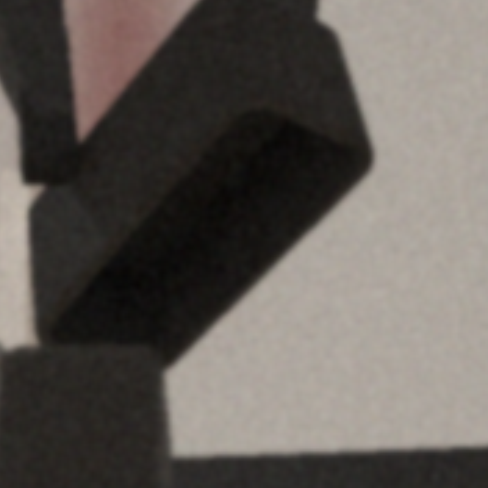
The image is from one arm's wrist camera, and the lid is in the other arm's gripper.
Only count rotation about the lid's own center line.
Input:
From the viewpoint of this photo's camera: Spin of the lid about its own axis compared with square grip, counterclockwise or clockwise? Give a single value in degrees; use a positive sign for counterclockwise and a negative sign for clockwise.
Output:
-25

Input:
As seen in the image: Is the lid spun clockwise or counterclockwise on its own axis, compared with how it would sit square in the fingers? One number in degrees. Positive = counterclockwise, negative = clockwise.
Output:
-25

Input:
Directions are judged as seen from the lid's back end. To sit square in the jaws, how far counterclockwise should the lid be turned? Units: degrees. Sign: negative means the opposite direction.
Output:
-25
